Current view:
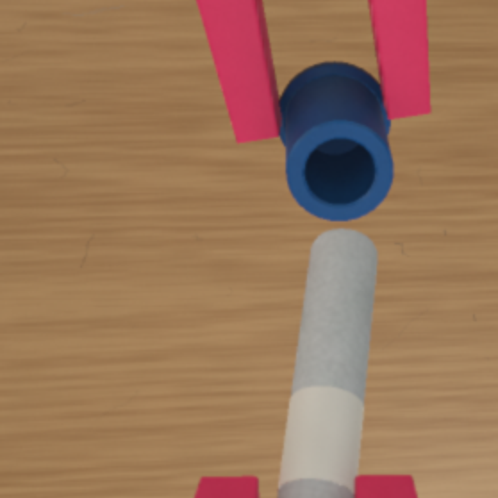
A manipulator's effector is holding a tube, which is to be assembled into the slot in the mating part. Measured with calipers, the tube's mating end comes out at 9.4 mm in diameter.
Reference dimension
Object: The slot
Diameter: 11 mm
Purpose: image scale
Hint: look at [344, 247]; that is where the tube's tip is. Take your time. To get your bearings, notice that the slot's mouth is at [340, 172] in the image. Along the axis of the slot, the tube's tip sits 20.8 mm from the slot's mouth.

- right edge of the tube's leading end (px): [375, 248]
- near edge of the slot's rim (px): [336, 139]
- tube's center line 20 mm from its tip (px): [330, 369]
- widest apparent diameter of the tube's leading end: 60 px
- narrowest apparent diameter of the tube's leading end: 36 px
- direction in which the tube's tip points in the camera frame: [0.08, -0.80, 0.60]
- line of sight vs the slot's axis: 21.3°
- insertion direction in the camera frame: [-0.06, -0.42, 0.90]
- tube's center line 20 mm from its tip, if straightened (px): [352, 313]
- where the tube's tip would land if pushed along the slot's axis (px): [338, 191]
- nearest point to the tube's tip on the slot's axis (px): [346, 226]
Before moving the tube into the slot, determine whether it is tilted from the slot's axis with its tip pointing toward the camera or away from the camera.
toward
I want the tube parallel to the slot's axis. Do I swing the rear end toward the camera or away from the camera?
toward
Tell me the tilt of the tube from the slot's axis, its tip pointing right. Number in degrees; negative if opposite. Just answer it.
10.2
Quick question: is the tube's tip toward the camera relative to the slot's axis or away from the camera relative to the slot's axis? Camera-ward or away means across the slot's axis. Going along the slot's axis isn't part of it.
away
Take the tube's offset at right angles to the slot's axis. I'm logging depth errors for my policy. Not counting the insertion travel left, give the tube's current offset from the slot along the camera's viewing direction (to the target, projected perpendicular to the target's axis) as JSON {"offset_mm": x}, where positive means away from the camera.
{"offset_mm": 3.1}
